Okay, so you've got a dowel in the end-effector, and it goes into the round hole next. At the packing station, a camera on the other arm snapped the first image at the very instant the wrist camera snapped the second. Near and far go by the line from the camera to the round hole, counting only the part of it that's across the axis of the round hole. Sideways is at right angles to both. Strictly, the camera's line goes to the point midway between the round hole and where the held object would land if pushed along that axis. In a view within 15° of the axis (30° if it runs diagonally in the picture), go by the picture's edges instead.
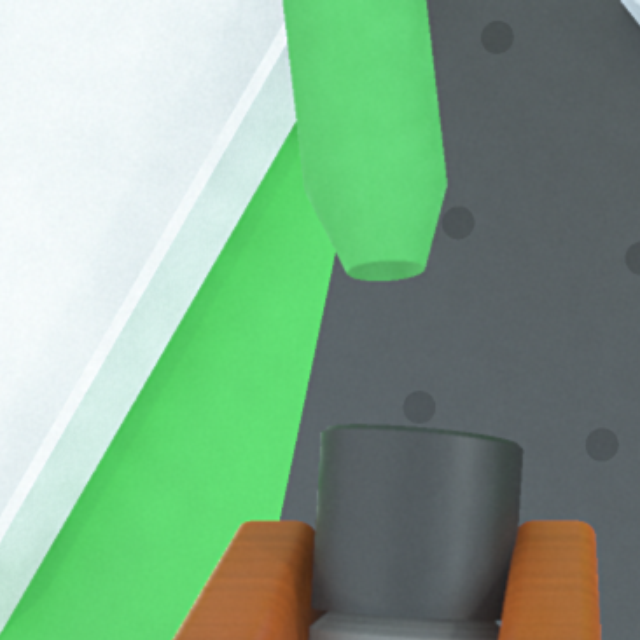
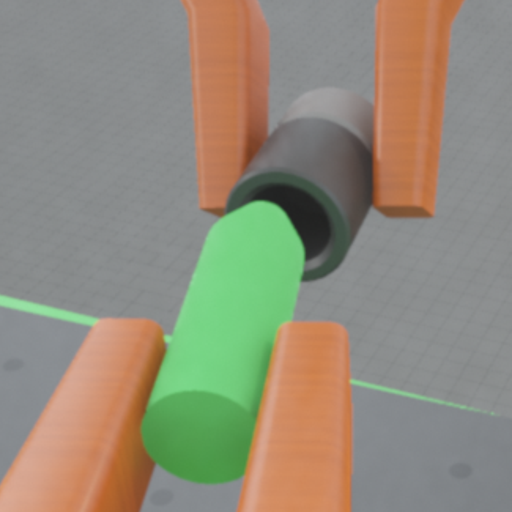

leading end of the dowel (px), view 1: (386, 270)
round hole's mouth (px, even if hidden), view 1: (424, 437)
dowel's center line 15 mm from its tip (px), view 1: (362, 62)
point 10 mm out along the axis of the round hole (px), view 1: (432, 307)
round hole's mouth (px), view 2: (286, 228)
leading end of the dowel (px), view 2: (263, 224)
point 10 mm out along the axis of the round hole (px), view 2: (259, 273)
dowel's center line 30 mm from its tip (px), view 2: (213, 398)
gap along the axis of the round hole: 11.1 mm
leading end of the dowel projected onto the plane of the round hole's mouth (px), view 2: (294, 176)
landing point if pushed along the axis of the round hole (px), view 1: (376, 424)
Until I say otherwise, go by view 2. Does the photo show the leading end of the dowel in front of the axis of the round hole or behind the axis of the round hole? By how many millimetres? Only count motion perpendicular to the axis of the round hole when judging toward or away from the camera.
in front, 6.7 mm
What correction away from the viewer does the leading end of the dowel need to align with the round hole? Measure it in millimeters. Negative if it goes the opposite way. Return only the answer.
6.7
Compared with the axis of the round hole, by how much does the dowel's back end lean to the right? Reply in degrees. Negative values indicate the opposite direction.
8
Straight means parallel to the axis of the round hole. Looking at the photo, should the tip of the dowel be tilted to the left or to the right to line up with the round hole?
To the right.
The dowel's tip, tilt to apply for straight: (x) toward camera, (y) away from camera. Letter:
x
